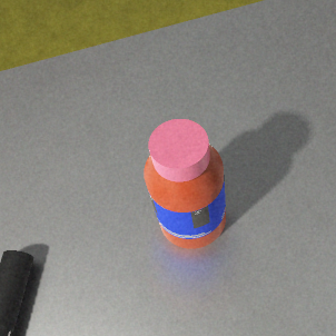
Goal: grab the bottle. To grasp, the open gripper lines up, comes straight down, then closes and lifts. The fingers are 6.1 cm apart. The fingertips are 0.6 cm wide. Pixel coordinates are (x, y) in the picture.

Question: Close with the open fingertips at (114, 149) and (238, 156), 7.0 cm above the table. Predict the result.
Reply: It's held firmly, and lifts cleanly.
